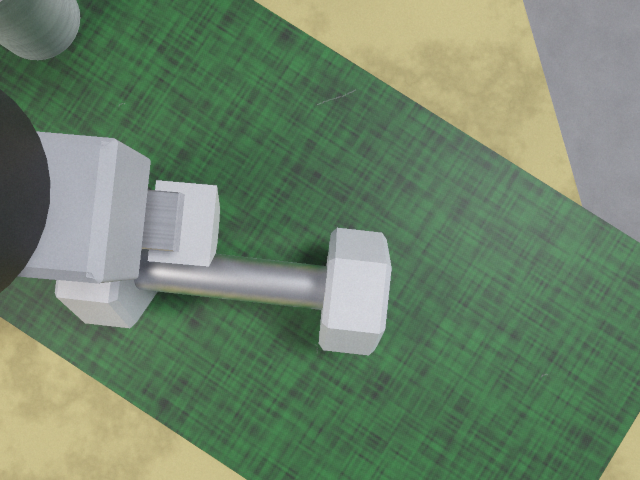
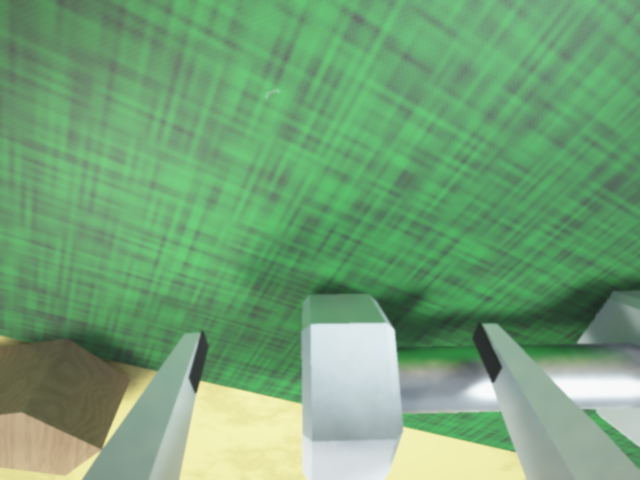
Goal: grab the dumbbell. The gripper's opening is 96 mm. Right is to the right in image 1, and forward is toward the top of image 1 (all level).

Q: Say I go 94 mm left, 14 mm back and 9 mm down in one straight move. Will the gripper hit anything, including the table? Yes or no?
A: Yes
